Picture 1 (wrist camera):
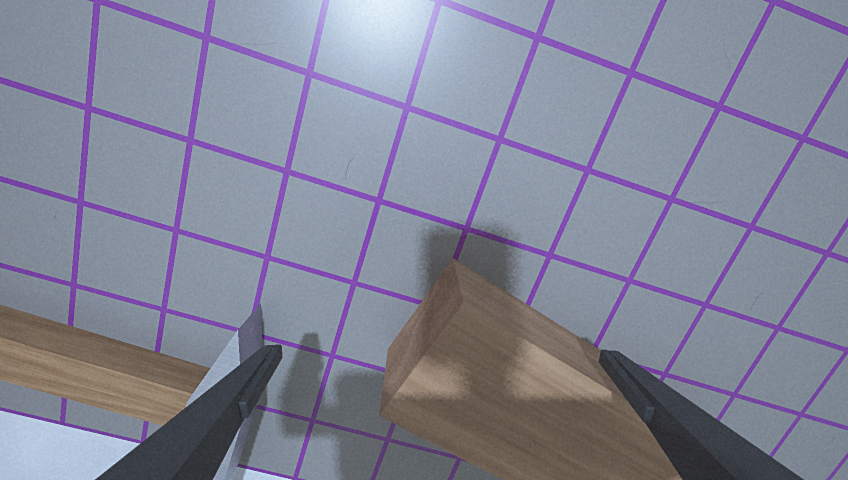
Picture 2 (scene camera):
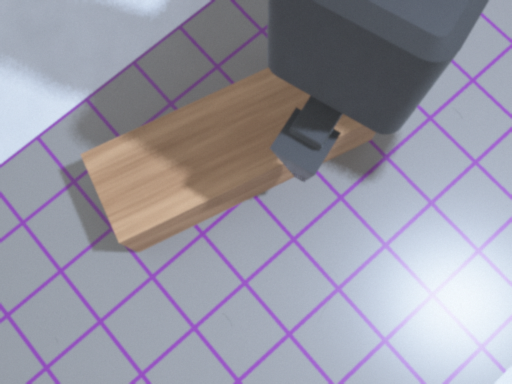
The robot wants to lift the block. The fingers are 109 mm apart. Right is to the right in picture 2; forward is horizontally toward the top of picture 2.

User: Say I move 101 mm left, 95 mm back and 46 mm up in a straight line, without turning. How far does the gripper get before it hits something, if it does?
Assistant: All the way
